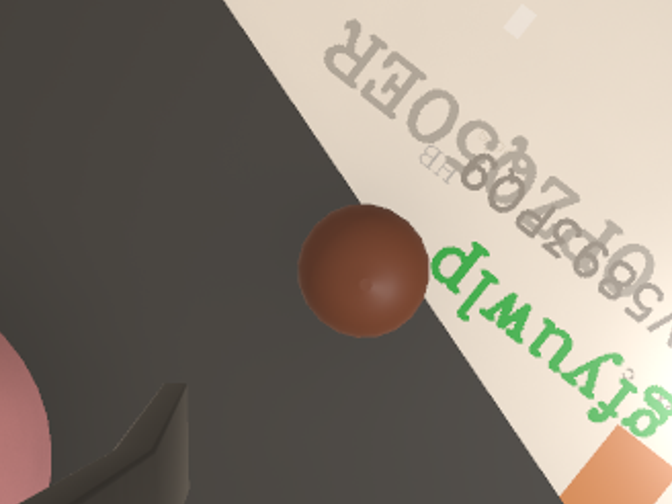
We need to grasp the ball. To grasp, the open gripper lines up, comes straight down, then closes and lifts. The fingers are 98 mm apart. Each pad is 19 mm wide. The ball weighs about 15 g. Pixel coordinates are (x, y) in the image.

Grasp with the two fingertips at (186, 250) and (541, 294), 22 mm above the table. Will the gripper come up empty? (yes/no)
no
